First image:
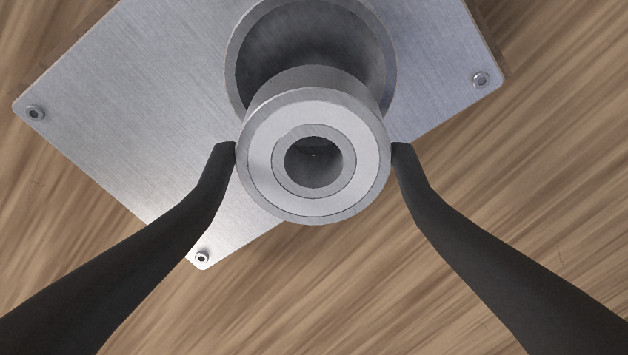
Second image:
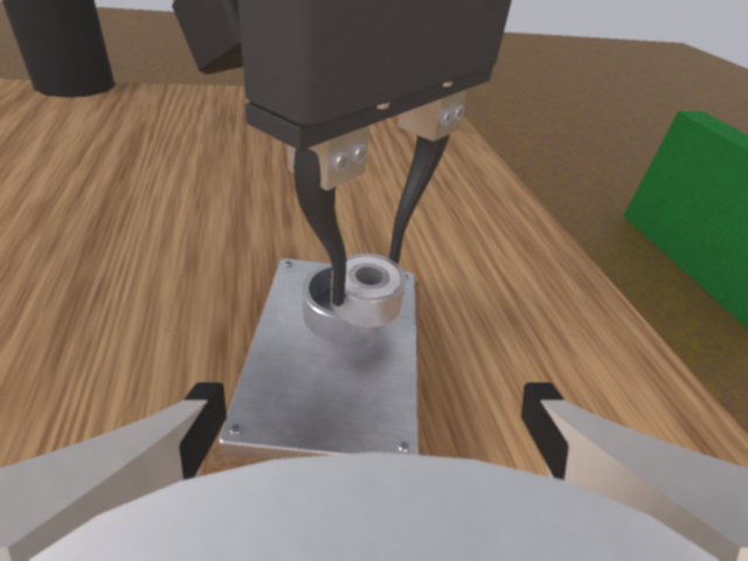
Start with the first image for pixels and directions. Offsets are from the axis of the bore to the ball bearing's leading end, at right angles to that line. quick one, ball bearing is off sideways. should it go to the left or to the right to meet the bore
to the left
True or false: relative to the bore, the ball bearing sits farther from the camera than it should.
True
